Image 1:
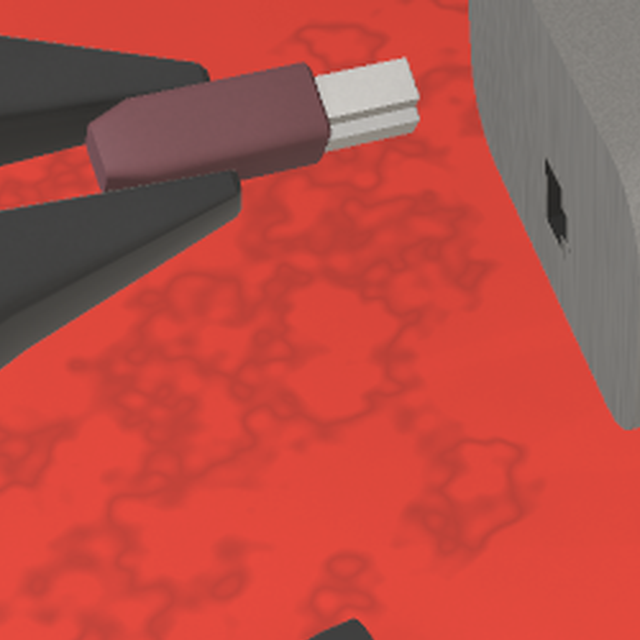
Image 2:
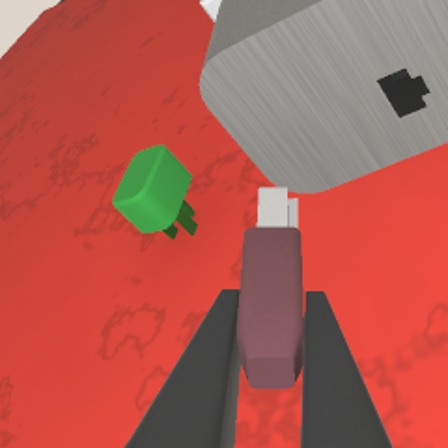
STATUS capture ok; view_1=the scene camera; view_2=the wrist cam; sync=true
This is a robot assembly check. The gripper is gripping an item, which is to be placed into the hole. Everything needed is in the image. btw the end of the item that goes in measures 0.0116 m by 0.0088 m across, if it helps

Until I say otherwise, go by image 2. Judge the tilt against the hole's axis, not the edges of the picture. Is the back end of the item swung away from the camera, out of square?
No
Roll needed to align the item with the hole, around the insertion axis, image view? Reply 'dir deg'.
ccw 30.0
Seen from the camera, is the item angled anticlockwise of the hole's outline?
No
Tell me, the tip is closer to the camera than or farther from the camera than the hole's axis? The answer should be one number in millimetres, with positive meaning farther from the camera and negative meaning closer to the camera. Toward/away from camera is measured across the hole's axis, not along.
23.5
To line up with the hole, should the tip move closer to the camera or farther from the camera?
Closer
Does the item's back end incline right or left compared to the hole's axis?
Right
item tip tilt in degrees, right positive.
-3.1
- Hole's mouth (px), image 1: [554, 203]
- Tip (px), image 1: [406, 92]
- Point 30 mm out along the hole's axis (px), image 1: [349, 251]
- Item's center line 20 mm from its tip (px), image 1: [282, 119]
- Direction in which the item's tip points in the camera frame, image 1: [0.89, -0.30, 0.35]
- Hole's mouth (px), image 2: [402, 93]
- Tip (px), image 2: [274, 206]
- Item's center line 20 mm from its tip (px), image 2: [272, 265]
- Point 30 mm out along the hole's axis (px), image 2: [417, 187]
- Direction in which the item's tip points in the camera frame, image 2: [-0.01, -0.60, 0.80]
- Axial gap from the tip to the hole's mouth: 11.5 mm
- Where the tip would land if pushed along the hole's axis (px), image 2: [276, 173]
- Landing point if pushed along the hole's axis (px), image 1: [477, 77]
